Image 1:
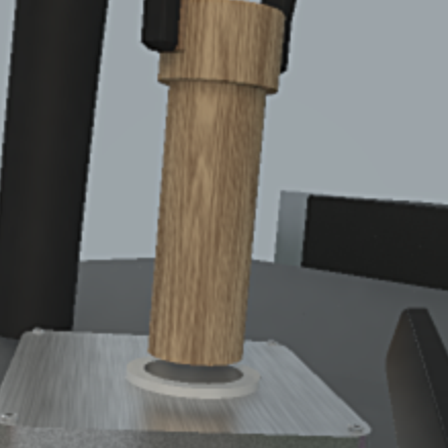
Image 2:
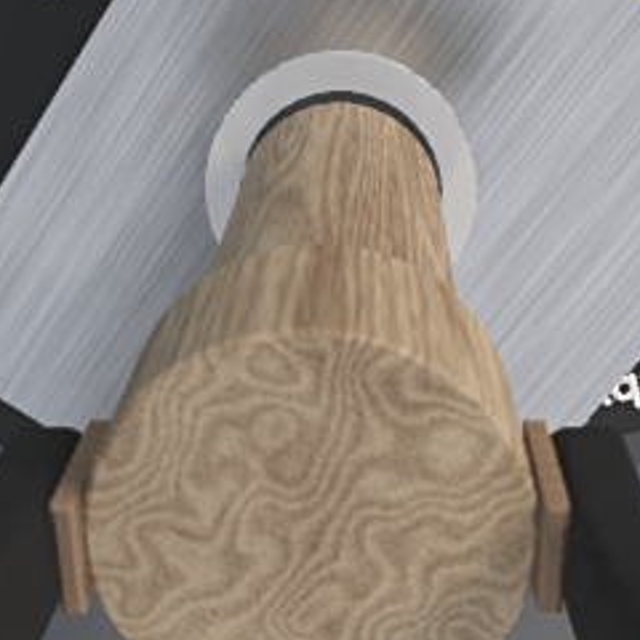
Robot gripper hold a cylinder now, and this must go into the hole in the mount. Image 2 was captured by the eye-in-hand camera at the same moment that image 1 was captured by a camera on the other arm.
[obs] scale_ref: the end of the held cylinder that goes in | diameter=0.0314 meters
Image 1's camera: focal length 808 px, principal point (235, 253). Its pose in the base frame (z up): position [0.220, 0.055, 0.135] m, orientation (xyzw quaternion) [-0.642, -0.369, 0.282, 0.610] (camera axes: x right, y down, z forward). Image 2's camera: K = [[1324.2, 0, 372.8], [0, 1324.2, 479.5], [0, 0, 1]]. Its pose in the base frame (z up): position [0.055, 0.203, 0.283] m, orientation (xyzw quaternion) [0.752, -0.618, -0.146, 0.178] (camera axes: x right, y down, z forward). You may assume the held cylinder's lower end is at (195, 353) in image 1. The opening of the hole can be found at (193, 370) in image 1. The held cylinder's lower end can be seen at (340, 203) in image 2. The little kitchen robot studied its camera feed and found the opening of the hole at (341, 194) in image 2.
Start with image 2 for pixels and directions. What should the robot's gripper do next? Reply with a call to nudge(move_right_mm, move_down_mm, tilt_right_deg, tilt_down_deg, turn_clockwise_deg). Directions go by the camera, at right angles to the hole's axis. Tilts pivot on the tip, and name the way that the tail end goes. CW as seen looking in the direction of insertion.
nudge(0.0, 0.0, 0, 0, 0)
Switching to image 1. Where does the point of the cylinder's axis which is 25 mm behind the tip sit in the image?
(201, 278)
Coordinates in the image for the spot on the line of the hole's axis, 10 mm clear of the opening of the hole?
(196, 340)
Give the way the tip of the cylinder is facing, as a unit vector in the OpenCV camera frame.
[-0.09, 0.99, 0.10]
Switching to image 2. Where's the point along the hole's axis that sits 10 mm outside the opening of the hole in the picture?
(339, 210)
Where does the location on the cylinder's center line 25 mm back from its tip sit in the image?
(336, 249)
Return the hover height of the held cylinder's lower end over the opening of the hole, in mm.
6
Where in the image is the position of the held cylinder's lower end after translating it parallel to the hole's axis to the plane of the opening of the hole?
(341, 194)
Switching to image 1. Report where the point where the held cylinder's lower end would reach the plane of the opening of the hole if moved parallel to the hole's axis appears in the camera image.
(193, 370)
